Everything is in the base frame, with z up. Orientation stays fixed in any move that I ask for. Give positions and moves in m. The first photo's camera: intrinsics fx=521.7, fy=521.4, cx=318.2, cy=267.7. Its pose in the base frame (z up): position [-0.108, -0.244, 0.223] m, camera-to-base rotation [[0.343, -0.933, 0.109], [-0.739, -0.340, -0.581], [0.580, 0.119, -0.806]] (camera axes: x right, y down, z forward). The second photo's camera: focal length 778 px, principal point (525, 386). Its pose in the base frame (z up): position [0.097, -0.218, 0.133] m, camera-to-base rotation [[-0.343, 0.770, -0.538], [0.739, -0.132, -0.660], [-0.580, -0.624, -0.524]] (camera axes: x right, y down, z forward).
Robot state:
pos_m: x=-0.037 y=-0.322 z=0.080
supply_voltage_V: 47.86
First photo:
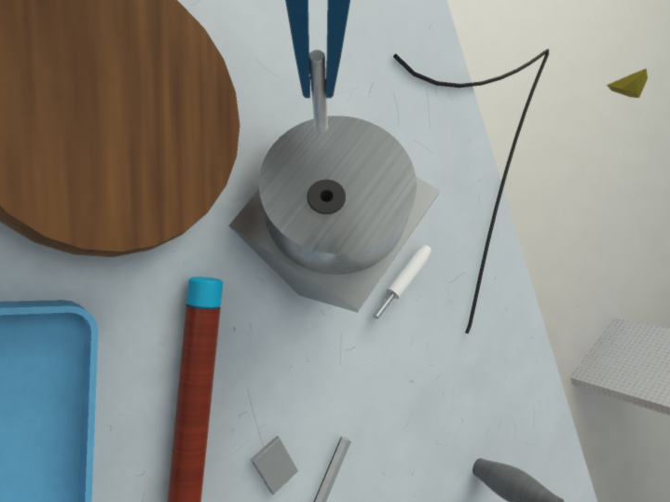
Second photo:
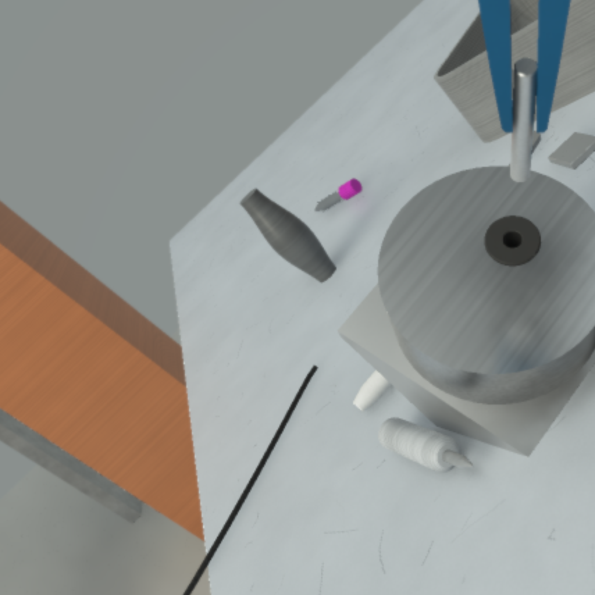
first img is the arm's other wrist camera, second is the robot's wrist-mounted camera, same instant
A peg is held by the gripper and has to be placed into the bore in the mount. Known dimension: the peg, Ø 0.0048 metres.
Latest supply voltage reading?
47.86 V
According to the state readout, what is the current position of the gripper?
x=-0.037 y=-0.322 z=0.080
